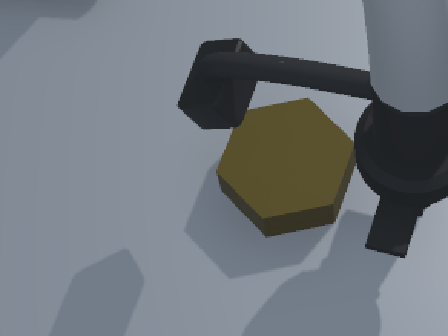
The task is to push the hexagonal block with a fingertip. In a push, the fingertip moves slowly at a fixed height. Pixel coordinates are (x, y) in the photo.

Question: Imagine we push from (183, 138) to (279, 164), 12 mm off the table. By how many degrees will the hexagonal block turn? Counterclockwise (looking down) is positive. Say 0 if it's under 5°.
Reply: 0
